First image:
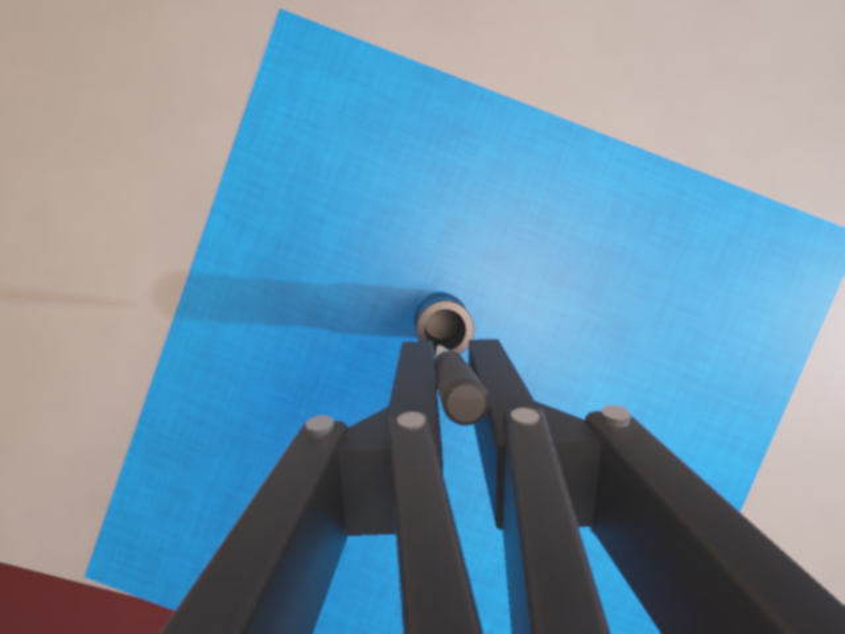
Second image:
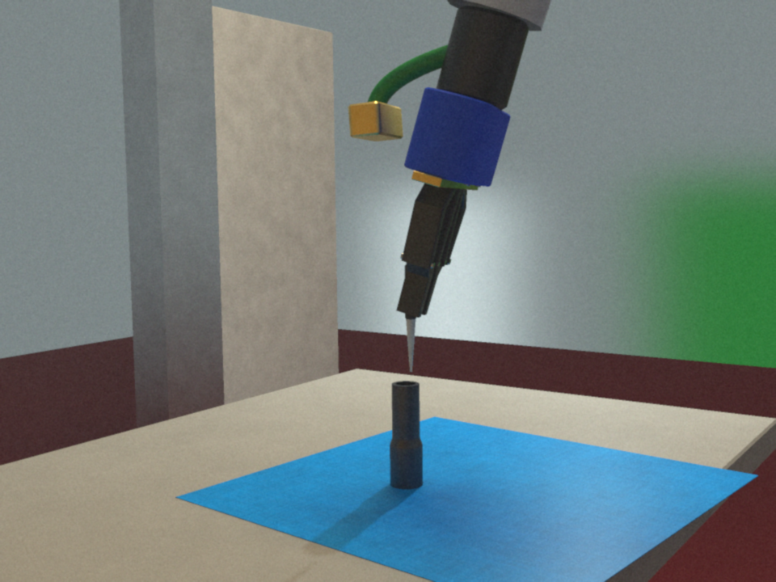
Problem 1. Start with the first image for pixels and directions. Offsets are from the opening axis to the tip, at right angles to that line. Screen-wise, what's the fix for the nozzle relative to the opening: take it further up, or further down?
Take it further up on the screen.
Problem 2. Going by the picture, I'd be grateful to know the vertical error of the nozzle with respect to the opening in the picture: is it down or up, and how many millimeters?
Down, 5 mm
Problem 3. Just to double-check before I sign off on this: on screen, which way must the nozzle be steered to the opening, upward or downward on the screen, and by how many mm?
Upward, 5 mm
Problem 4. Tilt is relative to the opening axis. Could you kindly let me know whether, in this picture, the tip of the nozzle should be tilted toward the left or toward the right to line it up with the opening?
The tip should be tilted toward the right.
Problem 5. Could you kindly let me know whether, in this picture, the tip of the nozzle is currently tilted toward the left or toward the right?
The tip is tilted toward the left.
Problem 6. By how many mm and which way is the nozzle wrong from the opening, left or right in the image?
2 mm left
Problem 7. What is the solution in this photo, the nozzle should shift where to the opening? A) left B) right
B
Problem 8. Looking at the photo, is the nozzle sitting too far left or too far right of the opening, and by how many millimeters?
Too far left, 2 mm
